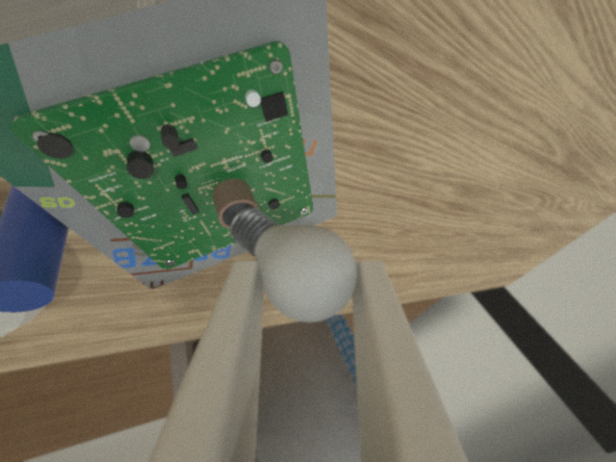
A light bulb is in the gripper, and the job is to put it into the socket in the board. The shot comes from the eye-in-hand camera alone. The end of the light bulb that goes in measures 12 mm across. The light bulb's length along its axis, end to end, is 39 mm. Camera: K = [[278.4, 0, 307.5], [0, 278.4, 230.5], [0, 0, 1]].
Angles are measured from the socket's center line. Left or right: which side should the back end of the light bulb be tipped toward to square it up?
Left

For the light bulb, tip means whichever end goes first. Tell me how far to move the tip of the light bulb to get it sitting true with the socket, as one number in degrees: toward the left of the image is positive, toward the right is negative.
-25°

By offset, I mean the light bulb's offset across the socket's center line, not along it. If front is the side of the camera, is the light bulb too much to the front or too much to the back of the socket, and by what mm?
Too much to the front, 16.1 mm.

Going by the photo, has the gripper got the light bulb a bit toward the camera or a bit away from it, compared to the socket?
A bit toward the camera, 16.1 mm.

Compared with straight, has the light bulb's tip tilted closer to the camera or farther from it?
Farther from the camera.
